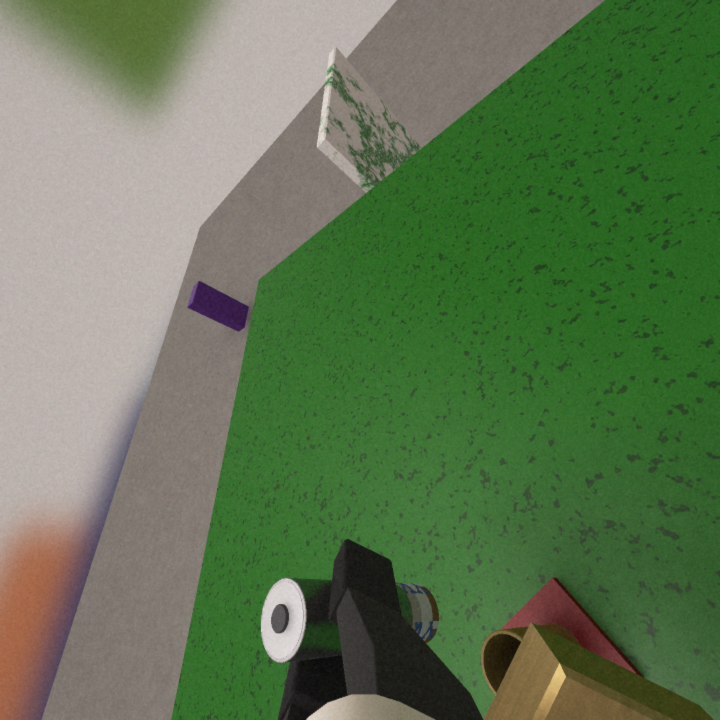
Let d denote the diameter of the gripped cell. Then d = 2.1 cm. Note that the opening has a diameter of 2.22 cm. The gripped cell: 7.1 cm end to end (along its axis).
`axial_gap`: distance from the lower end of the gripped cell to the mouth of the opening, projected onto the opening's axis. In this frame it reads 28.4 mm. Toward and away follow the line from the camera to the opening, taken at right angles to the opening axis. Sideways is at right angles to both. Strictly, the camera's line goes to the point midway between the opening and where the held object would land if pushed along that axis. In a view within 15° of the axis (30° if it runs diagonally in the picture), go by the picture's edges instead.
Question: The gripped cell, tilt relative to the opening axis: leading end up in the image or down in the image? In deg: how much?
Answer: 0.0°
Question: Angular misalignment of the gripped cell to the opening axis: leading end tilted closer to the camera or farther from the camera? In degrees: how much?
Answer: farther, 2.1°
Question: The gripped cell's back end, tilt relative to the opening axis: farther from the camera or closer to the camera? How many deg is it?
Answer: closer, 2.1°
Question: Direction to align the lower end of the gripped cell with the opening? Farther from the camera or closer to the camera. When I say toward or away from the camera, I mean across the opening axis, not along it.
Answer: closer
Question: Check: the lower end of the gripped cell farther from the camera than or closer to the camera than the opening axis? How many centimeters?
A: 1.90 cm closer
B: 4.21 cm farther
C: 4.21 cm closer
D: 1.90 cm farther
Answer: D
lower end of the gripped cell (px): (417, 613)
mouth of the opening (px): (509, 667)
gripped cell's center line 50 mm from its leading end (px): (330, 616)
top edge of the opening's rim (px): (499, 633)
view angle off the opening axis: 27.7°
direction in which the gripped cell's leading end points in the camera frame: [0.67, 0.39, 0.63]
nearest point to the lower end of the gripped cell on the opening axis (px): (472, 677)
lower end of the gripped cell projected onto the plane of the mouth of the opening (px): (454, 611)
